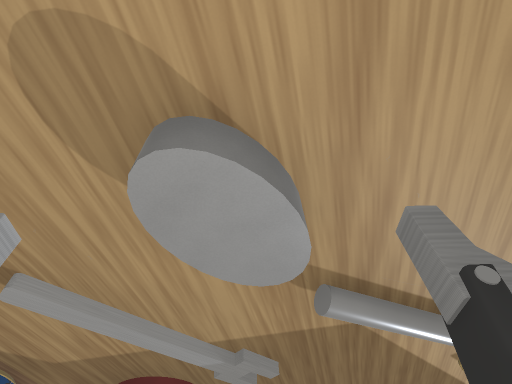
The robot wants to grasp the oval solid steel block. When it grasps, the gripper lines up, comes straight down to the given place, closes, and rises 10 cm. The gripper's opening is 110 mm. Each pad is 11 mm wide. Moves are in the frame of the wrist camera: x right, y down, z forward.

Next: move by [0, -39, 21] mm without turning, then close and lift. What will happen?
The fingers miss it, and close on air.

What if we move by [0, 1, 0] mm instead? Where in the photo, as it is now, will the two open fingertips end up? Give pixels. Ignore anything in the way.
[13, 230] and [400, 223]

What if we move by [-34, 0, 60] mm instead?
[40, 212] and [271, 208]
